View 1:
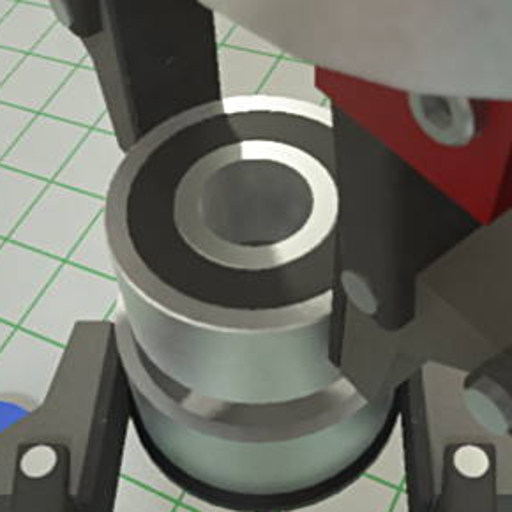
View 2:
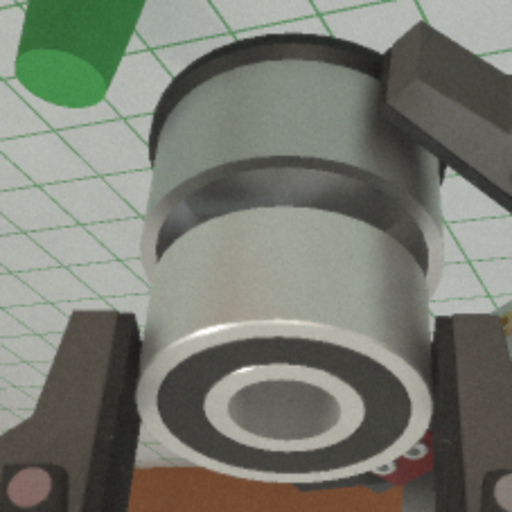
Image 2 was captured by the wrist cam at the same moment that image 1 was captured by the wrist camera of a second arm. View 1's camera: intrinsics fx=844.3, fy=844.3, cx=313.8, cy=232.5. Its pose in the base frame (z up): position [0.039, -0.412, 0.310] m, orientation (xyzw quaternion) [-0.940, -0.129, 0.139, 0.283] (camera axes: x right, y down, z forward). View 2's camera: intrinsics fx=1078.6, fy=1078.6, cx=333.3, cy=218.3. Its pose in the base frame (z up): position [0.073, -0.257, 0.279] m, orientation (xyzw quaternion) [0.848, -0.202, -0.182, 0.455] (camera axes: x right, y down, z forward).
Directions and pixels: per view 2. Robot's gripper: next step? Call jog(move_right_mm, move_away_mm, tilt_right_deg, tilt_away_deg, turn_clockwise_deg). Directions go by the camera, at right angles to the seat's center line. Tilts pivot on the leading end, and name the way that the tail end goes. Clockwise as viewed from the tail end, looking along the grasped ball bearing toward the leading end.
jog(0.0, 0.0, 0, 0, 0)
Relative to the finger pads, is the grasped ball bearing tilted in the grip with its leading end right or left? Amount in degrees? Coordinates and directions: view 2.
0 deg
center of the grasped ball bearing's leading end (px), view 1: (260, 280)
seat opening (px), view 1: (262, 305)
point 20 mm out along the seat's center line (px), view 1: (257, 219)
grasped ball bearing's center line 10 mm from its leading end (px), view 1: (258, 237)
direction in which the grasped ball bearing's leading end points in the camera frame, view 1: [-0.02, 0.61, 0.79]
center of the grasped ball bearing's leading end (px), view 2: (290, 299)
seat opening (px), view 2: (292, 263)
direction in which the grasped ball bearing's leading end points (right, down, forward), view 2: [0.02, -0.74, 0.67]
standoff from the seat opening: 6.4 mm
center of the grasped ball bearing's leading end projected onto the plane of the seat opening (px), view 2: (292, 263)
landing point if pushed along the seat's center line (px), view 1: (262, 305)
